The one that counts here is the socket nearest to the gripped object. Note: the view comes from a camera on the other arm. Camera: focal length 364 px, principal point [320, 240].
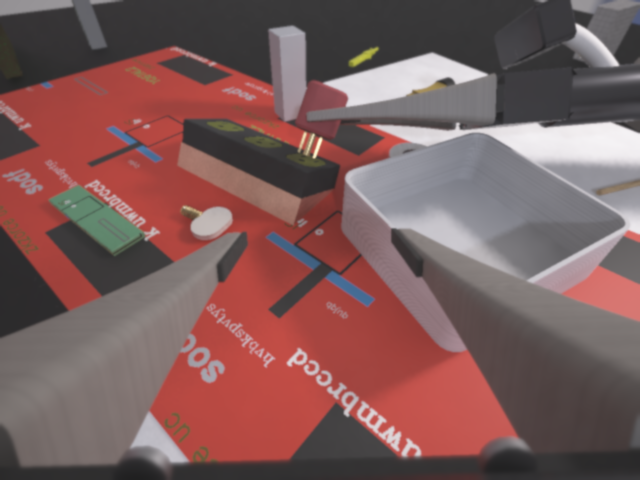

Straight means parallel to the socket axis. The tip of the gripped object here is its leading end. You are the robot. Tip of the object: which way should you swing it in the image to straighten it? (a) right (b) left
a
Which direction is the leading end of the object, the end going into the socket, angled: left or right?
left
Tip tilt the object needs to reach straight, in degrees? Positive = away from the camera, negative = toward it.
+13°
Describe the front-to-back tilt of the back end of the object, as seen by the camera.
Leaning away from the camera
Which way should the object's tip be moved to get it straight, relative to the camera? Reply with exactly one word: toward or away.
away
